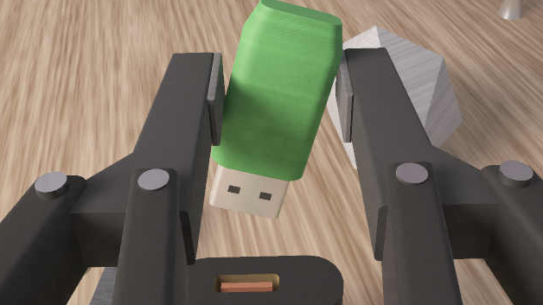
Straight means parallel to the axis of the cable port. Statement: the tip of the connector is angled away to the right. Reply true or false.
false

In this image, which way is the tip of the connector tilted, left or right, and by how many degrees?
Left, 18 degrees

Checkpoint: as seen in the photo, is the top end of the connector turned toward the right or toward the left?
right

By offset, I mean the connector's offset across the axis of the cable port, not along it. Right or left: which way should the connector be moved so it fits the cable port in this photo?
left

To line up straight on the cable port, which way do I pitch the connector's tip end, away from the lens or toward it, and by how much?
Away from the lens, 10°

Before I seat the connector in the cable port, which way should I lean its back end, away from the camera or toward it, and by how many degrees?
Toward the camera, by 10 degrees.
